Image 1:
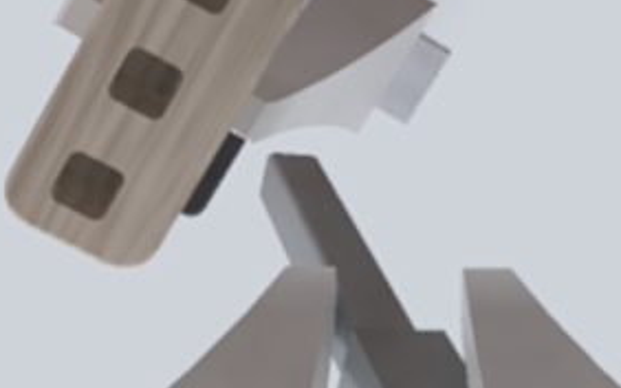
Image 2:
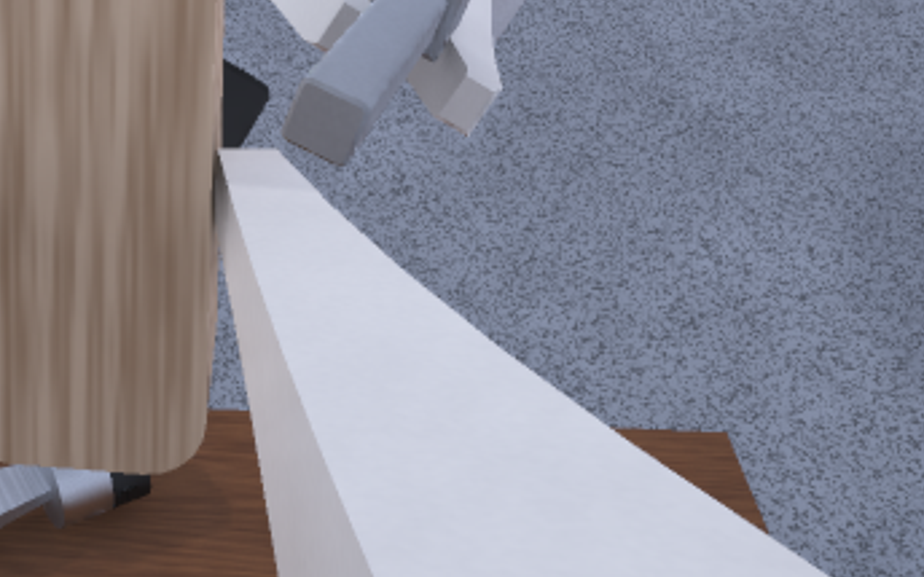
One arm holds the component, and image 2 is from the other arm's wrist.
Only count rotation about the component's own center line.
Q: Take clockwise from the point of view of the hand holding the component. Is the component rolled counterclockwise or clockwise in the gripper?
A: clockwise
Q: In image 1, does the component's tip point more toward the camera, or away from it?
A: away
